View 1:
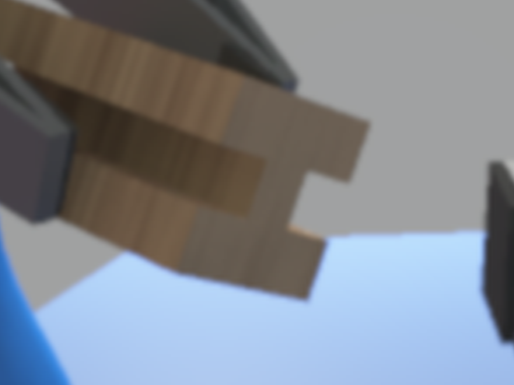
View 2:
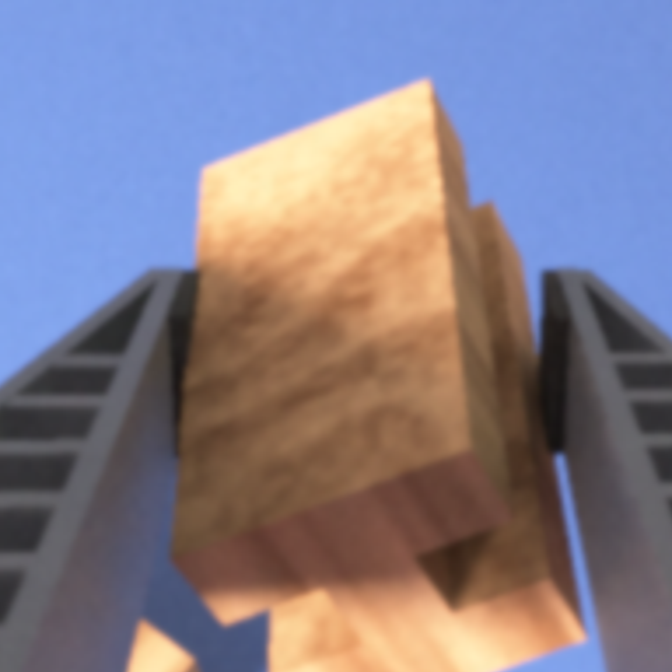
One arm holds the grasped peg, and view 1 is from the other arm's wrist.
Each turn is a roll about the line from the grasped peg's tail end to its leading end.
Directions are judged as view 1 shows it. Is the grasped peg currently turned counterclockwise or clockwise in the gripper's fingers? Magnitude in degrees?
clockwise, 25 deg
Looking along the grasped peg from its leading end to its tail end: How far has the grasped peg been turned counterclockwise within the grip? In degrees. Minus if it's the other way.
-25
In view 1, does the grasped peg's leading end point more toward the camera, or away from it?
toward
